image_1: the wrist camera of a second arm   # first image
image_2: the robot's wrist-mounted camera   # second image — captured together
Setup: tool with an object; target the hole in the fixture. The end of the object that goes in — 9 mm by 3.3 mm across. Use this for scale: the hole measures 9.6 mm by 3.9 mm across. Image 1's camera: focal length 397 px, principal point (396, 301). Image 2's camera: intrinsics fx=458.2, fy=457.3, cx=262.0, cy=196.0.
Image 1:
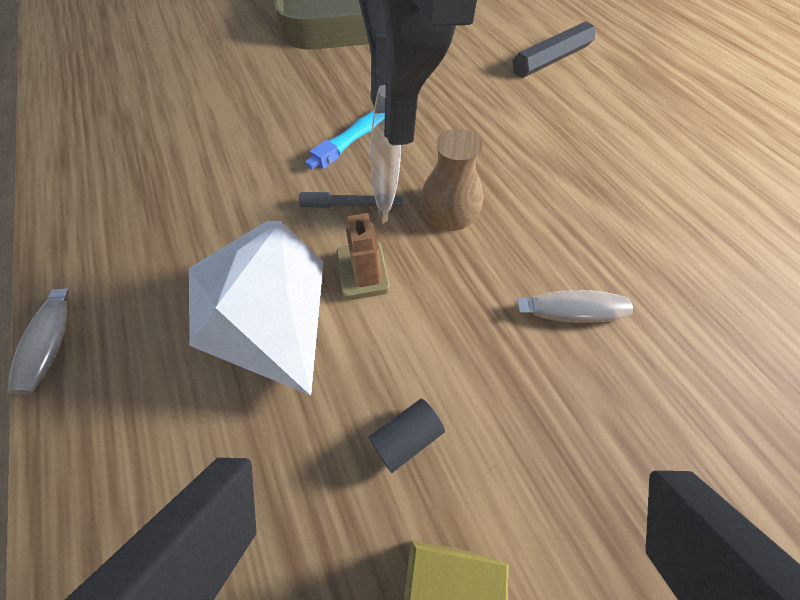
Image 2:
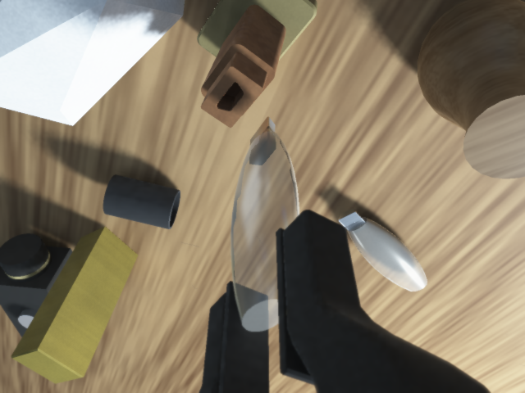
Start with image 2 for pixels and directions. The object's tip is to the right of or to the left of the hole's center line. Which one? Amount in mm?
Right, 10.7 mm

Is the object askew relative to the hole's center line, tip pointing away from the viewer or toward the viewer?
Away

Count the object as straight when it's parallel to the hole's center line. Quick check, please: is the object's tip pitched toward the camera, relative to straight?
No

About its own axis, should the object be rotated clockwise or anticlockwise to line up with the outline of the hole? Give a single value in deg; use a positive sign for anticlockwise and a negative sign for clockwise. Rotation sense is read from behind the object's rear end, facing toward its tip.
-3

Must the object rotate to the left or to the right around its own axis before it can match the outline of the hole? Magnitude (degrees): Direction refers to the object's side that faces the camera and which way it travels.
Right, 3 degrees

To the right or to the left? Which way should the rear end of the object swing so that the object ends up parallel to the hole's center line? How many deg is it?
Left, 7 degrees

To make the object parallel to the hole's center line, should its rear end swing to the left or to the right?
Left

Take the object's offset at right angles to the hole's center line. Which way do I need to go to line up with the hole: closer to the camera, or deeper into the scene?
Closer to the camera.

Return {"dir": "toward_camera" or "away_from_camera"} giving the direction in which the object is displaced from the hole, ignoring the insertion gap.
{"dir": "away_from_camera"}
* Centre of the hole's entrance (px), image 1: (360, 226)
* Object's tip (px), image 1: (383, 217)
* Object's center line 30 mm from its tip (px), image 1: (385, 160)
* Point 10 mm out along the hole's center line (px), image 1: (358, 212)
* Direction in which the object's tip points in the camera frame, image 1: [-0.05, 0.60, 0.80]
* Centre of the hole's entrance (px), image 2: (231, 98)
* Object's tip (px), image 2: (263, 130)
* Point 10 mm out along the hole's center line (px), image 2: (223, 119)
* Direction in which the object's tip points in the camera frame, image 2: [0.00, -0.65, 0.76]
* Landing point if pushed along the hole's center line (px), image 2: (265, 122)
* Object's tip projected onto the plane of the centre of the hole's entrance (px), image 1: (383, 223)

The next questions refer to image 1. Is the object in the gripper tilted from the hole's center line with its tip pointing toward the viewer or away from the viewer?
Toward

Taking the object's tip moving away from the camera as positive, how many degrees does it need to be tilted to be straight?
7°

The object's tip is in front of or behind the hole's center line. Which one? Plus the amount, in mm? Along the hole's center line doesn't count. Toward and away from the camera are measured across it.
Behind, 1.0 mm

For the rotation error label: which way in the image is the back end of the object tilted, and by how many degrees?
Right, 5°

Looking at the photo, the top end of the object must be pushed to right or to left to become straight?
left
